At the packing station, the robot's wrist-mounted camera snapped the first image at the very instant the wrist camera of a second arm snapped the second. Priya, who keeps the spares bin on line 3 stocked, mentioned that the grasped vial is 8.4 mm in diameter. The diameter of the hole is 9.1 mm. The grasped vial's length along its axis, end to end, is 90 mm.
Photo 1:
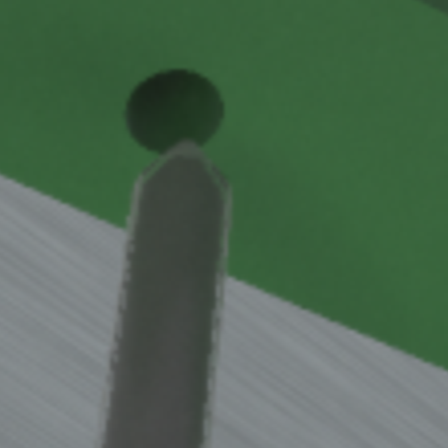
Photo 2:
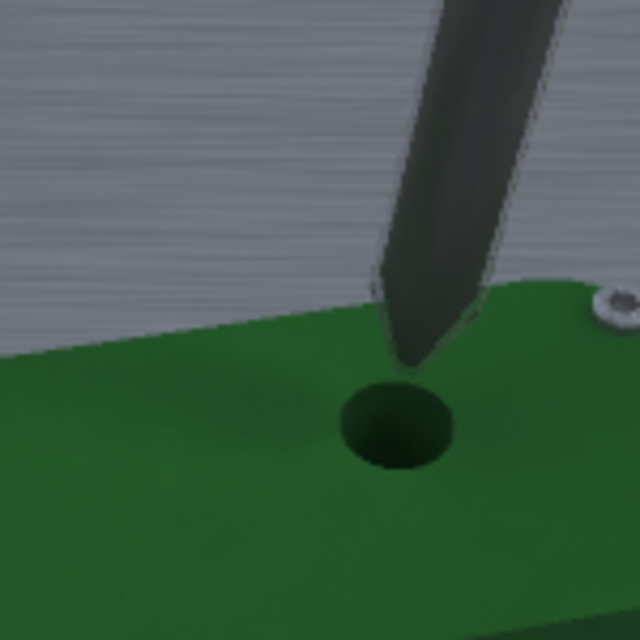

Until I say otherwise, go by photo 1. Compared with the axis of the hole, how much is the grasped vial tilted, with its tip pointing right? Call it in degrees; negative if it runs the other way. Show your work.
Tip at (187, 150)
30 mm back along its center line: (163, 357)
If it were straight, that would be at (227, 358)
The difference has a component of 62.6 px left
At about 13.15 px/mm, that's 62.6 / 13.15 = 4.8 mm
Its rear end leans asin(4.8 / 30) = 9° that way, so its tip points right
Answer: 9
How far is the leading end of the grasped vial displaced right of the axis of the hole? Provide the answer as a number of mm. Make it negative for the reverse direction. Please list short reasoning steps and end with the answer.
Tip at (187, 150), hole at (174, 112)
Gap along the axis ≈ 7.4 mm
Pushed straight in, it lands at (178, 107)
Its miss has a component of 5.4 px right
Scale that way ≈ 10.99 px/mm
Offset = 5.4 / 10.99 = 0.5 mm
Answer: 0.5
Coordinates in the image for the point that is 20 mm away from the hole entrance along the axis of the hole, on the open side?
(198, 236)
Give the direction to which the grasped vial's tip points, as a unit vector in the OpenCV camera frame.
[0.17, -0.45, 0.88]
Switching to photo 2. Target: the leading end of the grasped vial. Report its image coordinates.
(406, 367)
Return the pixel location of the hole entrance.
(396, 424)
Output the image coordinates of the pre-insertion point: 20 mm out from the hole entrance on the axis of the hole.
(419, 238)
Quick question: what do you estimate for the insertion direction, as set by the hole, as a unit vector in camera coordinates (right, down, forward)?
[-0.02, 0.64, 0.76]
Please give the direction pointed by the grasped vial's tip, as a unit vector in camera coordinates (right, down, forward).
[-0.14, 0.72, 0.68]
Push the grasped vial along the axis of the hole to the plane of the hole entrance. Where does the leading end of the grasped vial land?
(398, 431)
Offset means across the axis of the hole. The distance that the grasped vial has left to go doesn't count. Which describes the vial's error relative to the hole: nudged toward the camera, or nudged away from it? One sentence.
It's nudged toward the camera.
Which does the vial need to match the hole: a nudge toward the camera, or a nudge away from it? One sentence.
It needs a nudge away from the camera.
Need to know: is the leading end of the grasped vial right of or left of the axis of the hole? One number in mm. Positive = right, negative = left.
0.2
